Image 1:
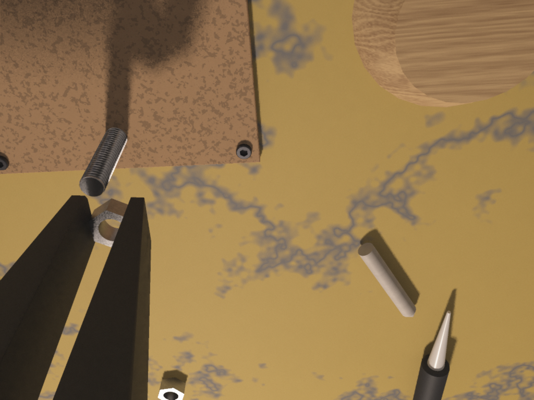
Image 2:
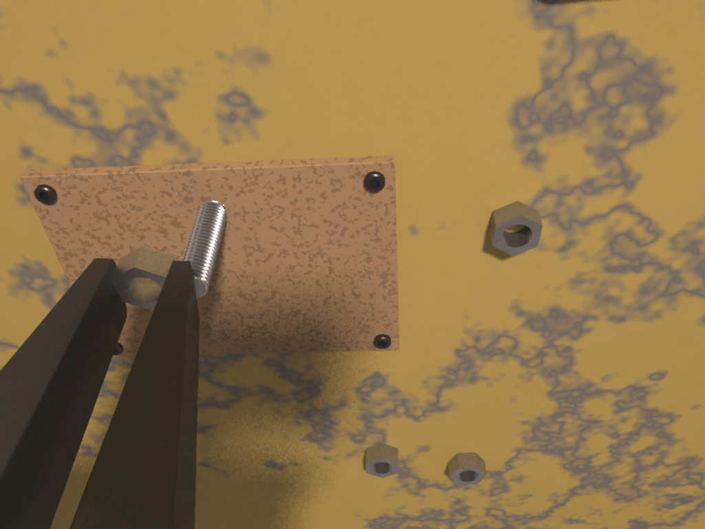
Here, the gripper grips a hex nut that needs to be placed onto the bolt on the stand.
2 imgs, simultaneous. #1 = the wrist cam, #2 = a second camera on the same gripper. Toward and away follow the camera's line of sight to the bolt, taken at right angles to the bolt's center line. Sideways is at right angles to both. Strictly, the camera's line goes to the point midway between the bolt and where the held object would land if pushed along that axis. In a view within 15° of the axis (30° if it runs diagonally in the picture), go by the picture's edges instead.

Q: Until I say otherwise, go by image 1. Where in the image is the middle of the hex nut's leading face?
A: (117, 217)

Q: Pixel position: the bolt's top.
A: (91, 187)

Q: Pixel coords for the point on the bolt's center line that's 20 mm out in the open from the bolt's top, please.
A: (71, 228)

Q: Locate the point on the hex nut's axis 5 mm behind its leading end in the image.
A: (113, 226)

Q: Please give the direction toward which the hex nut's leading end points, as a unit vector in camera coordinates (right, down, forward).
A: [0.00, -0.54, 0.84]

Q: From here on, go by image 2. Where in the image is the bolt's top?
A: (191, 288)

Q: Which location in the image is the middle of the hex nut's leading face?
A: (151, 268)

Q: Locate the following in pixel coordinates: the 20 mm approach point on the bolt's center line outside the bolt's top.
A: (173, 350)

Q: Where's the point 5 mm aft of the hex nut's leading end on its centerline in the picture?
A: (146, 284)

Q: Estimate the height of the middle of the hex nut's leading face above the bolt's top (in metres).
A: 0.0032 m

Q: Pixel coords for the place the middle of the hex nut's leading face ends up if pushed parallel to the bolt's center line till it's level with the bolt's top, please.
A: (154, 259)

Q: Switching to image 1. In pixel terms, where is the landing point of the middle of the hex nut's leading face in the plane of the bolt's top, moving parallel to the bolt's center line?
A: (120, 211)

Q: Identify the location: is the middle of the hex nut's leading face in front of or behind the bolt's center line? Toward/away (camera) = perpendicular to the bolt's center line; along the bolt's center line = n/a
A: behind

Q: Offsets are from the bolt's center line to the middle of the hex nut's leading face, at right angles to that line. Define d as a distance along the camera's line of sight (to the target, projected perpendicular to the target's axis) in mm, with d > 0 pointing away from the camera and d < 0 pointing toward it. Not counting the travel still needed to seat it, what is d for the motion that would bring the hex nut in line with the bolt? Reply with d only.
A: -4.9

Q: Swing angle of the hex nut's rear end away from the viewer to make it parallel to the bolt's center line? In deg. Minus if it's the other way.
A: 4

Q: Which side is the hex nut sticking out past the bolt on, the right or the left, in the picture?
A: right

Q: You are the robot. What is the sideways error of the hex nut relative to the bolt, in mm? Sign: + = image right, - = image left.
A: +10.7 mm

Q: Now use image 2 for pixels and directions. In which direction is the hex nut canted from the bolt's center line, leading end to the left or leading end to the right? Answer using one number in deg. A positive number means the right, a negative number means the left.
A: -1
